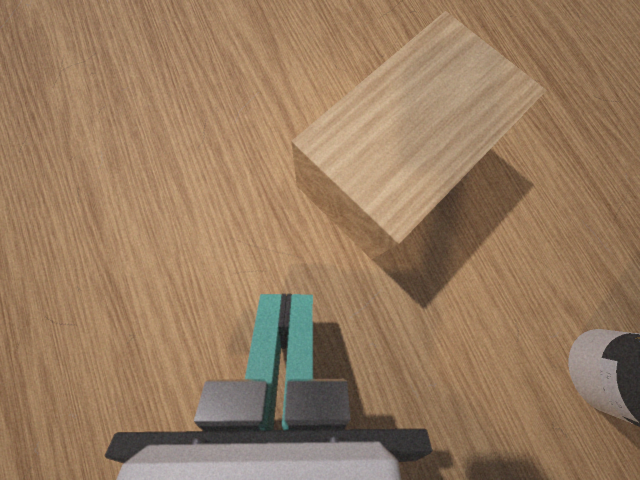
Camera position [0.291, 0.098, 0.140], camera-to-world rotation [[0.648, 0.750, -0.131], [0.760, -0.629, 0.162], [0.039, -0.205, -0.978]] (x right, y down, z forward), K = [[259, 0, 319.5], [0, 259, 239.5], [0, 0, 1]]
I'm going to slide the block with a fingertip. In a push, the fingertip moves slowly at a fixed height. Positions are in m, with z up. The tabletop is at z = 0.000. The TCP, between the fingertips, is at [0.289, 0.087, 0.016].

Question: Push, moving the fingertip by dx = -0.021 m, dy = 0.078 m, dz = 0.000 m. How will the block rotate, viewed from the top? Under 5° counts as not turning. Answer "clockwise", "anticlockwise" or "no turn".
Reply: no turn

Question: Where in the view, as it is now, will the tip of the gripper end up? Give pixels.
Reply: [378, 174]
